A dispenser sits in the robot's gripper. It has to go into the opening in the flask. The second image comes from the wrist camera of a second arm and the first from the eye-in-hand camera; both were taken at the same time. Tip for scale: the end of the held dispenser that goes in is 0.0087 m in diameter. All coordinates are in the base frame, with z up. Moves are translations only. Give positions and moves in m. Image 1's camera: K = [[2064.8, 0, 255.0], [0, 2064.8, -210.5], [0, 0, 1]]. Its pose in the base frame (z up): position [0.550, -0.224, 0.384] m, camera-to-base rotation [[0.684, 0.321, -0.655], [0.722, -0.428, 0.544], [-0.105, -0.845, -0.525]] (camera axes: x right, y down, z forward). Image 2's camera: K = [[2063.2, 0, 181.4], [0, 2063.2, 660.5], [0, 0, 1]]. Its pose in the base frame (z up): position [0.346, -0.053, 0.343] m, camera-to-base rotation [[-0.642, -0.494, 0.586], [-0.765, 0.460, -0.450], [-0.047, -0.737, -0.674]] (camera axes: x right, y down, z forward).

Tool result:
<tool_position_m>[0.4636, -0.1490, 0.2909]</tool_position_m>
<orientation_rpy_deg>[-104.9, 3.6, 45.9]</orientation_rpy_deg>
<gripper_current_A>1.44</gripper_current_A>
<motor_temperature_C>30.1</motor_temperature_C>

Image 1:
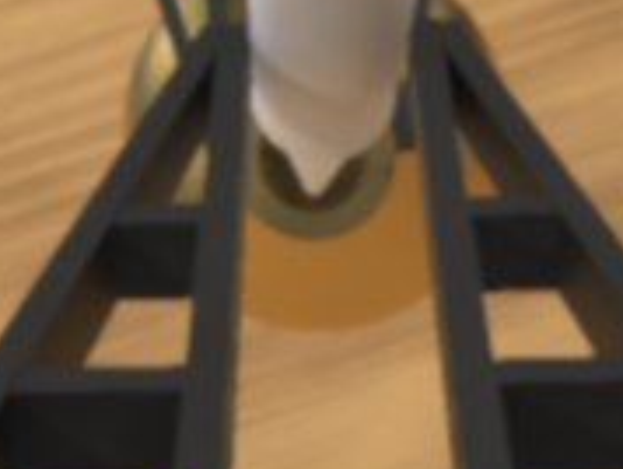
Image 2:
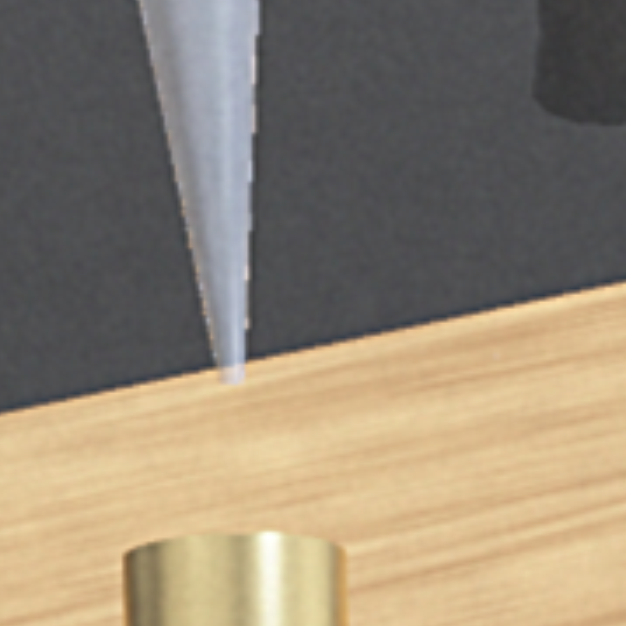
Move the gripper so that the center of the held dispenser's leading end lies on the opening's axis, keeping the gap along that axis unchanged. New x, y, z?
[0.4627, -0.1483, 0.2923]
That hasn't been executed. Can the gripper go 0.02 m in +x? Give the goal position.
[0.4836, -0.1490, 0.2909]
